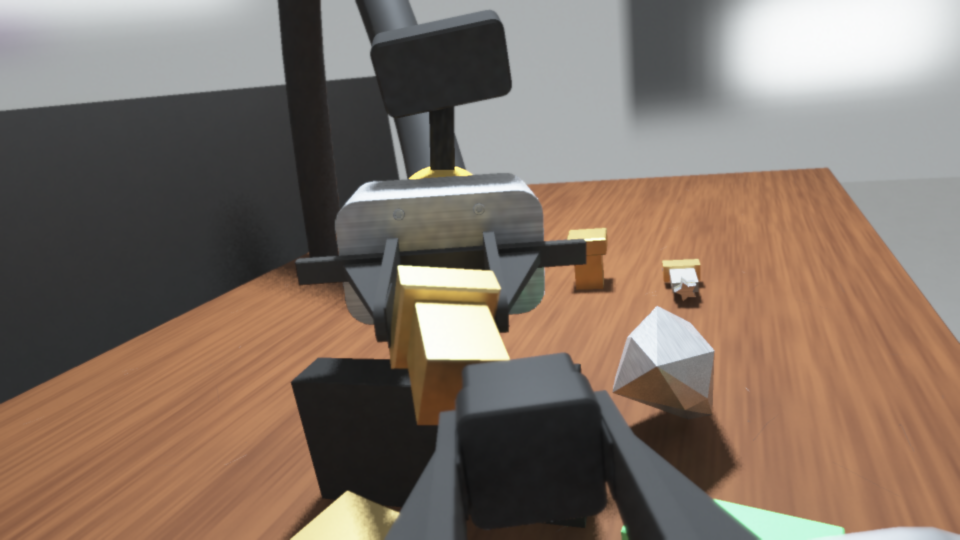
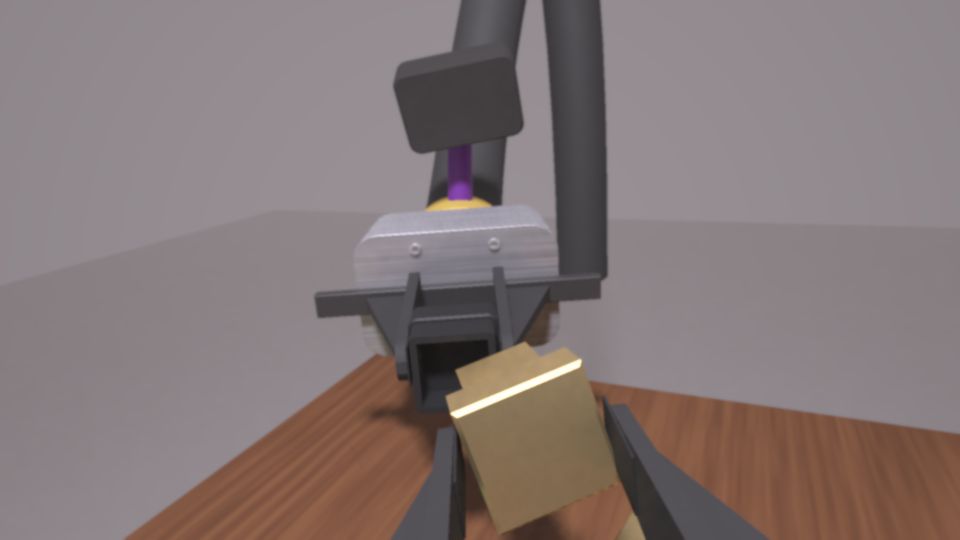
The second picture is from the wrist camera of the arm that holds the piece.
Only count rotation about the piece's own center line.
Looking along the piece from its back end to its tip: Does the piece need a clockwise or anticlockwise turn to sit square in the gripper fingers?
clockwise
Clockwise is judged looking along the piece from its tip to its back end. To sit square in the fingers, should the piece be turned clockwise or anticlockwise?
anticlockwise
